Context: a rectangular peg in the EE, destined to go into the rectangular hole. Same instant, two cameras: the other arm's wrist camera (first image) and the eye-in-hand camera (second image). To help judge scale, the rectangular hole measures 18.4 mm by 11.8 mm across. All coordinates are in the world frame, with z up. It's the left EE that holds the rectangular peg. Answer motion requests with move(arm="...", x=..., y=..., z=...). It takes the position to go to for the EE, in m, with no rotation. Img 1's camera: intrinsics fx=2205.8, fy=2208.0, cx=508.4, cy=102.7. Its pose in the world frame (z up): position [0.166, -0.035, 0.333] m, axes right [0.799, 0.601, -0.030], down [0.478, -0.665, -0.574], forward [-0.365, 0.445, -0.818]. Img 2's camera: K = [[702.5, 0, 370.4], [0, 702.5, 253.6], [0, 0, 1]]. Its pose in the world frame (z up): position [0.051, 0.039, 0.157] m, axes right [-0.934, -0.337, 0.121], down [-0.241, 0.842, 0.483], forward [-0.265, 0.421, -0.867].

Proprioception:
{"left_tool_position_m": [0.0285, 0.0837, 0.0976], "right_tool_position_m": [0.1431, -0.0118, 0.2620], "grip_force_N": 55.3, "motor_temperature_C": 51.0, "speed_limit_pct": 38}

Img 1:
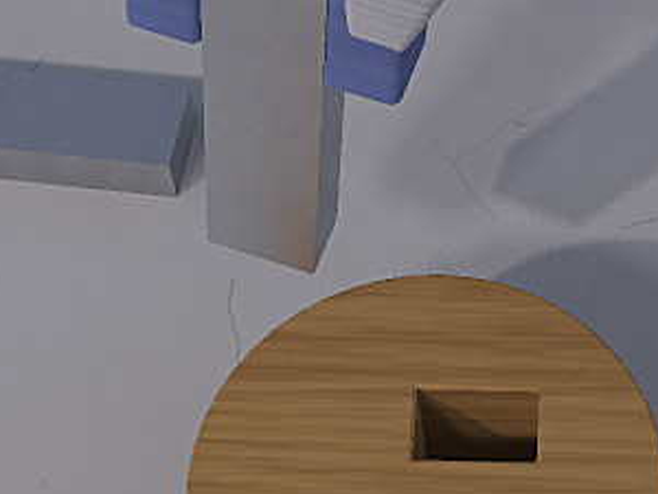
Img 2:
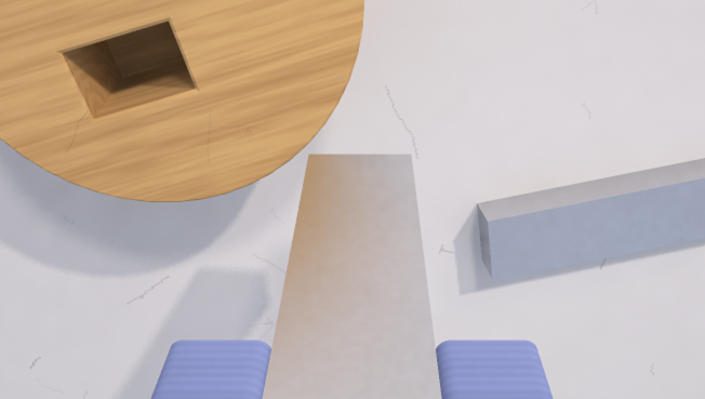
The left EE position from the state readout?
[0.0285, 0.0837, 0.0976]
